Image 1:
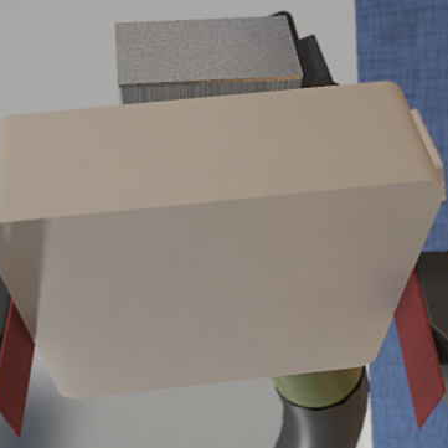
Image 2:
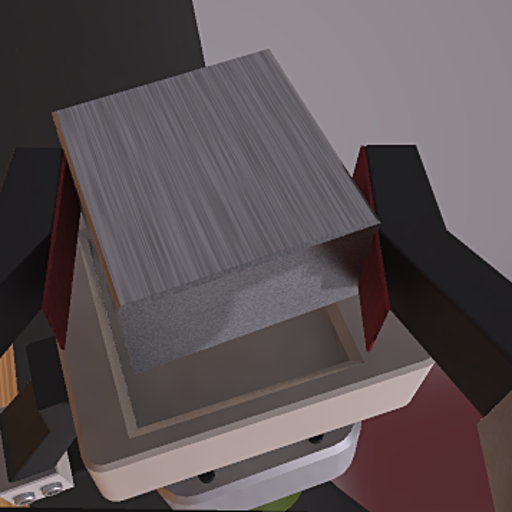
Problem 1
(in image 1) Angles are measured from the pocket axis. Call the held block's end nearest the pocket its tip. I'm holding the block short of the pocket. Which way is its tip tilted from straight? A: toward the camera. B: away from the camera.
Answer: B
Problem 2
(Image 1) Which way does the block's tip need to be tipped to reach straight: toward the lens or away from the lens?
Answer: Toward the lens, by 2°.
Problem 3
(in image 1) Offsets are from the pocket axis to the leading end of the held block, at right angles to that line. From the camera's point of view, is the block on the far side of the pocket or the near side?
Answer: The far side
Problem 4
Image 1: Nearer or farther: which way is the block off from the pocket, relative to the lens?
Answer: Farther
